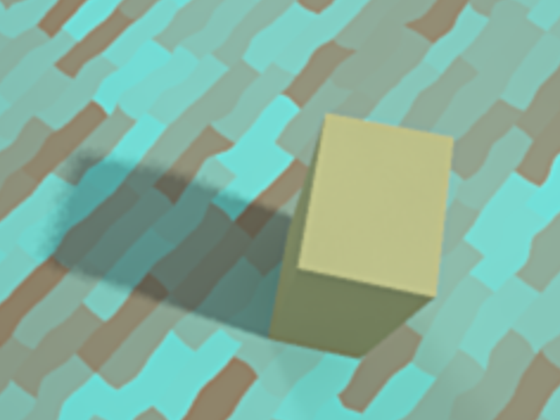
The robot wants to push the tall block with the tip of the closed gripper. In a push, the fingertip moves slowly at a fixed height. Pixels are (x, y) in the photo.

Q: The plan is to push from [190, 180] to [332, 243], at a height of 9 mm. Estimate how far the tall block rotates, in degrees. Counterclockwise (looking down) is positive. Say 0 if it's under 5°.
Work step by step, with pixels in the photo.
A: In the photo, it goes mostly right.
The center of mass is at [345, 255]. Projected to the push's height, it's at [327, 283].
The push's line passes above the center of mass.
Pushing right, above the center of mass, turns it clockwise.
Answer: -29
